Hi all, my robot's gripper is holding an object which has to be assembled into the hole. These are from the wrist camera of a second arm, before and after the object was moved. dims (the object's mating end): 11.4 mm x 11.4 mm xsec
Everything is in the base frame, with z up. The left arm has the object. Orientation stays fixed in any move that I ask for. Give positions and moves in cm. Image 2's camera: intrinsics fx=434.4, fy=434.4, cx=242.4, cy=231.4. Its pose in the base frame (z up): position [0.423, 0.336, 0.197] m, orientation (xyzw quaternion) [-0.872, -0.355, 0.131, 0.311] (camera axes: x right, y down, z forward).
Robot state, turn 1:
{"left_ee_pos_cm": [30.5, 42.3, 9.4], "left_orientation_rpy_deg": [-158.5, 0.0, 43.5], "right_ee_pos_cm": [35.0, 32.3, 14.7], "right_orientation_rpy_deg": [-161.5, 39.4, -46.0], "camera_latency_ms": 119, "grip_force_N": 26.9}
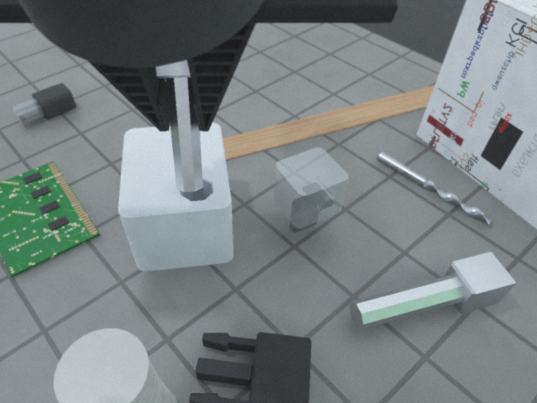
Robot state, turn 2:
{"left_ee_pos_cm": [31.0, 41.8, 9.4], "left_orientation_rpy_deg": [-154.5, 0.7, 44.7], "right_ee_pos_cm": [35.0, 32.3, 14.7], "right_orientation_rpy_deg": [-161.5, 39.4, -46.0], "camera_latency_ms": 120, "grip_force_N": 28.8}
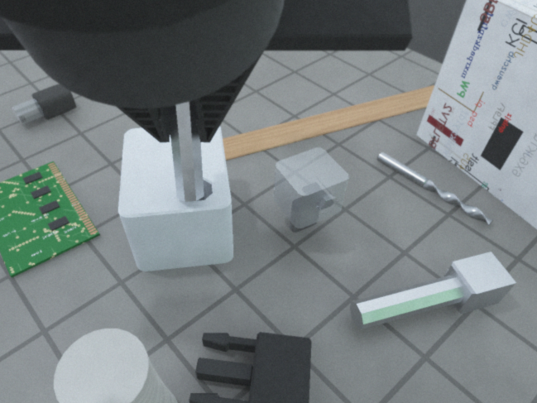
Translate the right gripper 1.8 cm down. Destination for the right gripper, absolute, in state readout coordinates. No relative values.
[35.0, 32.3, 12.9]
